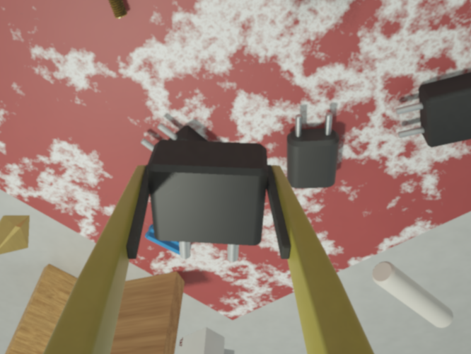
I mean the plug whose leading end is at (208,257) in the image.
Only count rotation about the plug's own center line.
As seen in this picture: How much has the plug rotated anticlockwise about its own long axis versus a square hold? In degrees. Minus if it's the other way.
-5
